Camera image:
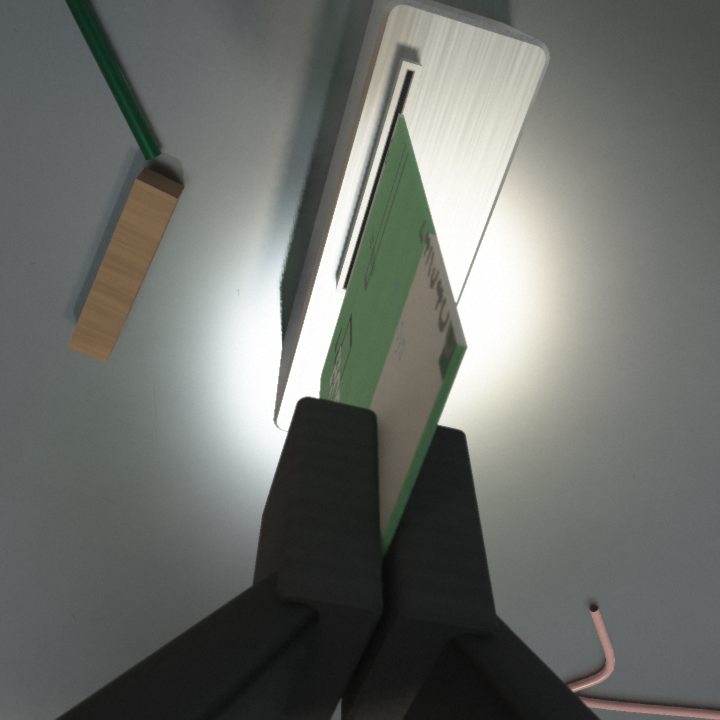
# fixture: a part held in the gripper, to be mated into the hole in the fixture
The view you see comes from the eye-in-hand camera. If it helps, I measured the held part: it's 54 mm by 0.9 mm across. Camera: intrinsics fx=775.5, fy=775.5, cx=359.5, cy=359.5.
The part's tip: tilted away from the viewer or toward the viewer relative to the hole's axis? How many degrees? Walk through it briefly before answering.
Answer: If it were straight, the part would be seen about 21° from end-on
It's seen about 21° from end-on
Its rear end leans 21 - 21 = 0°
Final answer: 0°

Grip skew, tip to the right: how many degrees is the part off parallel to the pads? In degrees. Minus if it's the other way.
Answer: 1

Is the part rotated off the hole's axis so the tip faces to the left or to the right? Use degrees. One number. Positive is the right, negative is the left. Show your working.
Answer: Tip at (358, 255)
50 mm back along its center line: (360, 393)
If it were straight, that would be at (370, 391)
The difference has a component of 10.1 px to the left
At about 7.58 px/mm, that's 10.1 / 7.58 = 1.3 mm
Its rear end leans asin(1.3 / 50) = 1° that way, so its tip points to the right
Final answer: 1
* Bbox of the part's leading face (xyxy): [322, 121, 401, 370]
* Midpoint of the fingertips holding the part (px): (360, 476)
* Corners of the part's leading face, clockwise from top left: (396, 121), (401, 122), (326, 370), (322, 369)
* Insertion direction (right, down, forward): [-0.03, -0.48, 0.88]
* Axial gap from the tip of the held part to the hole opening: 44.2 mm
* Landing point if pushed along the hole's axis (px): (352, 189)
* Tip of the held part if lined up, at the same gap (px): (388, 253)
